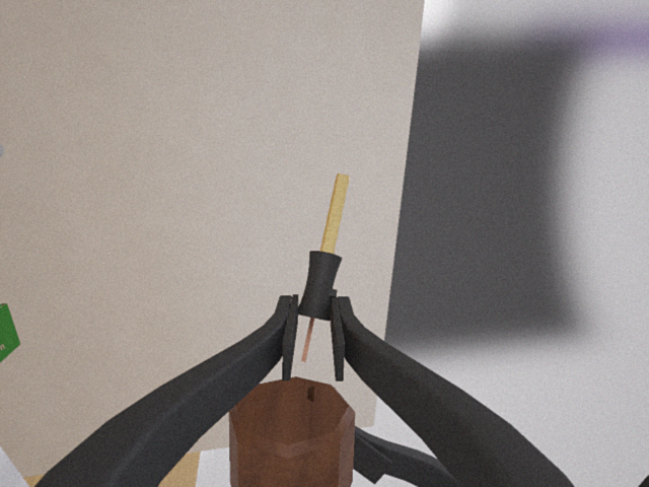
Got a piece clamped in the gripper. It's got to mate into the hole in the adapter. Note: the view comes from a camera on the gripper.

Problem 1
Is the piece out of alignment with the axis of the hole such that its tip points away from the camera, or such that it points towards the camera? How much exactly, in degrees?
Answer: 21° towards
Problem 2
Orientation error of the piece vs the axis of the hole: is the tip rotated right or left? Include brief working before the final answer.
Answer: Tip at (303, 360)
50 mm back along its center line: (334, 217)
If it were straight, that would be at (306, 207)
The difference has a component of 29.5 px right
At about 3.0 px/mm, that's 29.5 / 3.0 = 9.8 mm
Its rear end leans asin(9.8 / 50) = 11° that way, so its tip points left
Answer: Left
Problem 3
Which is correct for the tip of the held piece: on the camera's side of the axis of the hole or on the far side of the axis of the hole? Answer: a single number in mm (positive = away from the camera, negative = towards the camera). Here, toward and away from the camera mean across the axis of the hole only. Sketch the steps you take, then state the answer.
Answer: Tip at (303, 360), hole at (310, 393)
Gap along the axis ≈ 6.4 mm
Pushed straight in, it lands at (303, 379)
Its miss has a component of 14.4 px away from the camera
Scale that way ≈ 1.7 px/mm
Offset = 14.4 / 1.7 = 8.5 mm
Answer: 8.5
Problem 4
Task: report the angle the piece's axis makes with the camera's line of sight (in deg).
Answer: 84
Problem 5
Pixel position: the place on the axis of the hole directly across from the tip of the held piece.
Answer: (311, 373)
